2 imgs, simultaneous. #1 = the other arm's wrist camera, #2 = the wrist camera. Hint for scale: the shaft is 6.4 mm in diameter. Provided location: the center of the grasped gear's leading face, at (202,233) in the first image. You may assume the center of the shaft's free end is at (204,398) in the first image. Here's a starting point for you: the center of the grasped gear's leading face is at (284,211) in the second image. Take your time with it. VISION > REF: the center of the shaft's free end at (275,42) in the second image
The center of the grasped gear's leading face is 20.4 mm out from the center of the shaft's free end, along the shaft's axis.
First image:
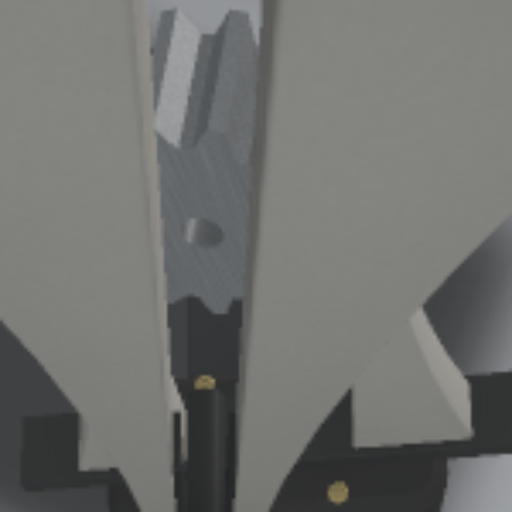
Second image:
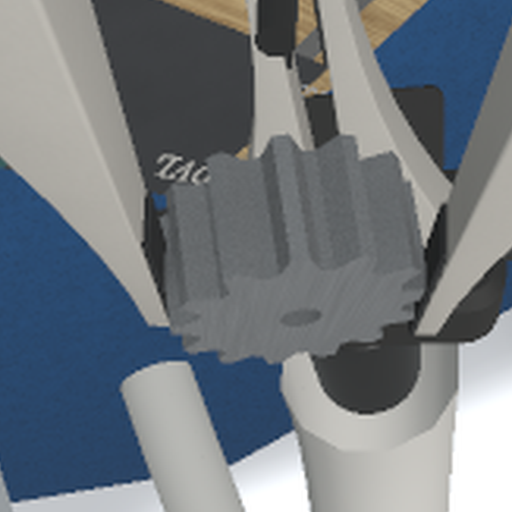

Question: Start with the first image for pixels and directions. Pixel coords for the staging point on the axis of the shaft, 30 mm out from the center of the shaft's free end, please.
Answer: (204,239)

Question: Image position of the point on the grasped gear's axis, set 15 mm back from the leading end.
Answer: (218,148)

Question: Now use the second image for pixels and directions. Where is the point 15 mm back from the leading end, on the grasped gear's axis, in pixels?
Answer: (297,297)

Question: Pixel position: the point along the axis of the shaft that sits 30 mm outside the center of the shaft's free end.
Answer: (268,223)

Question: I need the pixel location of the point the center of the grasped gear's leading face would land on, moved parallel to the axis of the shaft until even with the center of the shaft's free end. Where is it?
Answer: (287,99)

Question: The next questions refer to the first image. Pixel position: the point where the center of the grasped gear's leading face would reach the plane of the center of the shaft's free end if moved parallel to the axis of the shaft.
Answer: (202,351)

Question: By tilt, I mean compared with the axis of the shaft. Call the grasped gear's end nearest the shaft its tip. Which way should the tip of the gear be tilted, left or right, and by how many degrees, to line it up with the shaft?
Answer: Right, 10 degrees

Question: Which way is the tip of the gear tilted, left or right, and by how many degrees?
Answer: Left, 10 degrees

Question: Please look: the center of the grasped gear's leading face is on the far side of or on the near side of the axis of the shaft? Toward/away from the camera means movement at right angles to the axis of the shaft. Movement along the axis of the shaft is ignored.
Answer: Near side

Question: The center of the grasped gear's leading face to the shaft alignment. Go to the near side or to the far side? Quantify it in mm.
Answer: Far side, 13.3 mm

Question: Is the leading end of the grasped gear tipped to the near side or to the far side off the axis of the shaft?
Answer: Far side

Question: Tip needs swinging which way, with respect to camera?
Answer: Toward the camera.

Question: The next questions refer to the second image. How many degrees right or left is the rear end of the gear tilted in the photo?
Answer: 10° right.

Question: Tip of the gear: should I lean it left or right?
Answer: Right.
